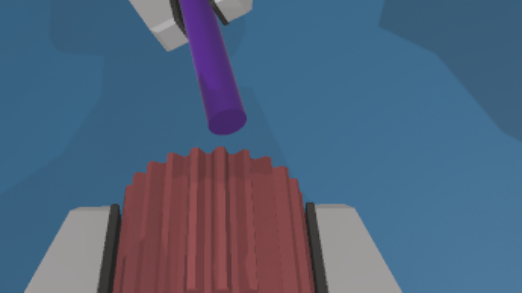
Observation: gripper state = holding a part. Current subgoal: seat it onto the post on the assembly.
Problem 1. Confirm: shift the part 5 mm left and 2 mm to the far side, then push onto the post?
Not yet. That move goes the wrong way. Tilt the part's rear end 12° right, pivoting on its leading end. Shift the part 5 mm right and 2 mm to the far side. Then push it straight on.
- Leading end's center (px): (213, 200)
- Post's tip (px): (227, 122)
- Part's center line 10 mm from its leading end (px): (213, 276)
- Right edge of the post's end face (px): (246, 116)
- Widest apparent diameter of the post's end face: 40 px
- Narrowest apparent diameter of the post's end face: 24 px
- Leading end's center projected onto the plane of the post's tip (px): (196, 122)
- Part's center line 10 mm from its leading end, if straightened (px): (229, 274)
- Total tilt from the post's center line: 12°
